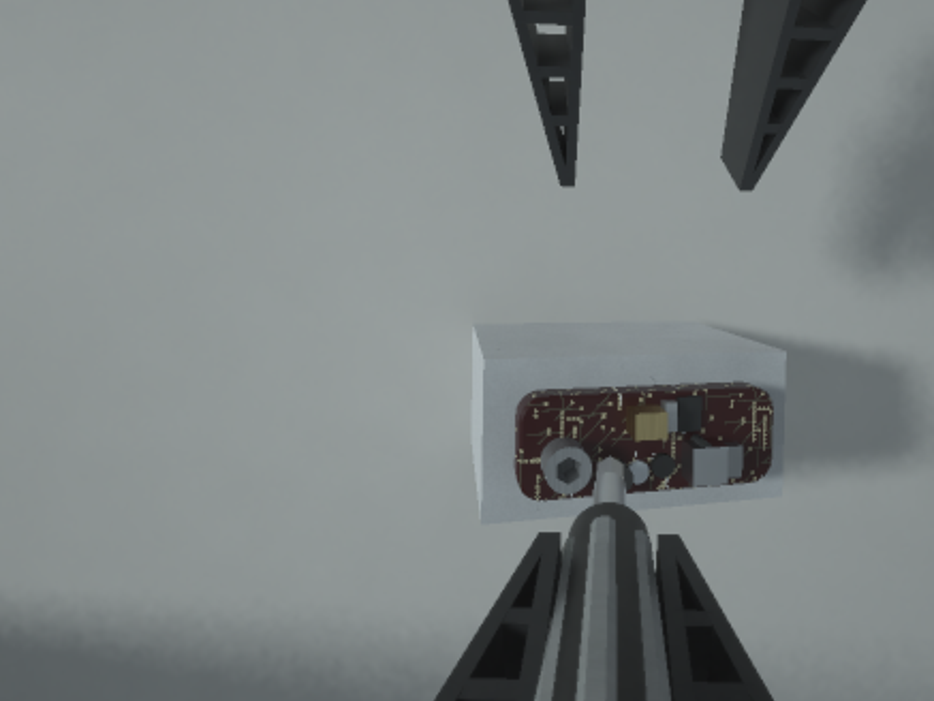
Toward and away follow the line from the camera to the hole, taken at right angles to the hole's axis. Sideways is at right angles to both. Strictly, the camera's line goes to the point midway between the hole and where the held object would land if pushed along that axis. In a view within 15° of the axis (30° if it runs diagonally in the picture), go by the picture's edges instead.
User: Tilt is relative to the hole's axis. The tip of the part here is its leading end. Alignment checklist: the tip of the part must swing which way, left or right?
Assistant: left
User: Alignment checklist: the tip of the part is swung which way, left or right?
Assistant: right
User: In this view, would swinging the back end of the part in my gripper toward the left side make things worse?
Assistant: Yes
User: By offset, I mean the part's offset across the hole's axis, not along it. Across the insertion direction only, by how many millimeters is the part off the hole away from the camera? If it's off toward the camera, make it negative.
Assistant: -4 mm
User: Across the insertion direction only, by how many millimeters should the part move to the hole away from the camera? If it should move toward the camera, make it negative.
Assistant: +4 mm
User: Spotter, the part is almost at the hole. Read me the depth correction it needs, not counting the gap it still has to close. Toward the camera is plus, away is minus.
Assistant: -4 mm
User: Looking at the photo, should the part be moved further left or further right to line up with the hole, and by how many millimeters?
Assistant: Further left, 8 mm
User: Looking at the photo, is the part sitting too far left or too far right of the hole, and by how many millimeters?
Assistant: Too far right, 8 mm
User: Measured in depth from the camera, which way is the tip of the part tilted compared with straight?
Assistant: Away from the camera
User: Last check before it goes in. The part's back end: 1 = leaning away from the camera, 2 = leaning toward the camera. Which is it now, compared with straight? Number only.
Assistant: 2
